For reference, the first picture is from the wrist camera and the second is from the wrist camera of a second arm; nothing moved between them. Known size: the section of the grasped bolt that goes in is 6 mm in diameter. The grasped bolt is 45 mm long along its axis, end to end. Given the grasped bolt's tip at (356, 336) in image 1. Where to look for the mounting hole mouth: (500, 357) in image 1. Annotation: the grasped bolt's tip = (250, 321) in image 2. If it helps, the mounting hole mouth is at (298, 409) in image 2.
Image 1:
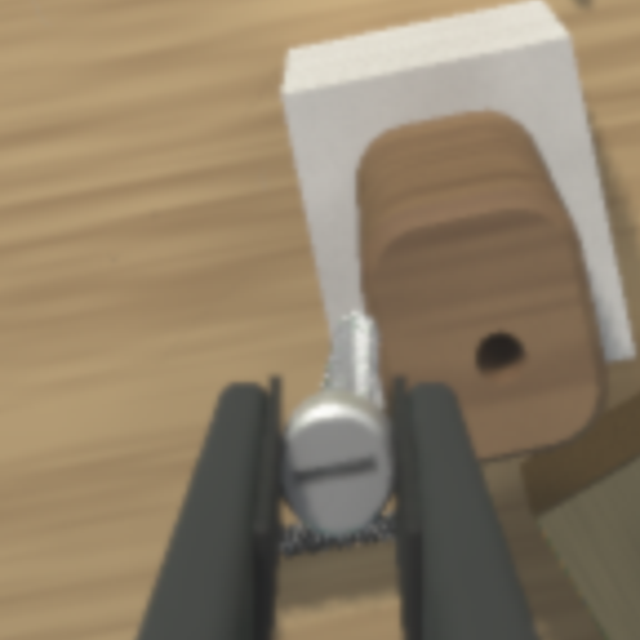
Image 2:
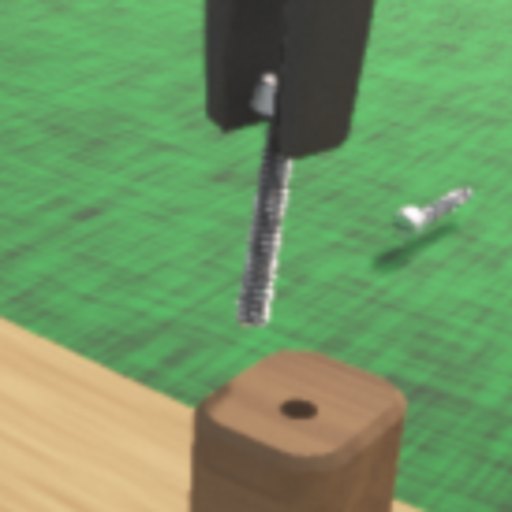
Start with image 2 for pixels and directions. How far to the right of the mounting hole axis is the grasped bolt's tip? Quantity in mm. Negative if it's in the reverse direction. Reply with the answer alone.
-9.8
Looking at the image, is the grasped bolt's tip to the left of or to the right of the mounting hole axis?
Left
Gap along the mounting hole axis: 7.1 mm
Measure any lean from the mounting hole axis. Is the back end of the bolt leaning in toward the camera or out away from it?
away
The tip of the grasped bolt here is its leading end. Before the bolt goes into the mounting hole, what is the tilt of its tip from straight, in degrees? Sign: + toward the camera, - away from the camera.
+9.1°
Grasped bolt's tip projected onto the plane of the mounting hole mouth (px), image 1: (355, 312)
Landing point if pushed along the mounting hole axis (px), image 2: (248, 355)
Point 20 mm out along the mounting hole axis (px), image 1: (521, 437)
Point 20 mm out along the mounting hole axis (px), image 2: (308, 308)
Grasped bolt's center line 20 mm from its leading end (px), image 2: (267, 218)
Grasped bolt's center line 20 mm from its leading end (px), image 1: (348, 386)
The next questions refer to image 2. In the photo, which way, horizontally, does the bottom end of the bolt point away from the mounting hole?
Left
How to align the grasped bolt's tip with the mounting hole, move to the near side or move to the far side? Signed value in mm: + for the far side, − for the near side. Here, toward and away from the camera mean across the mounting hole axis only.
-17.6
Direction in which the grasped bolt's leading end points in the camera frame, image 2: [-0.18, 0.95, 0.26]
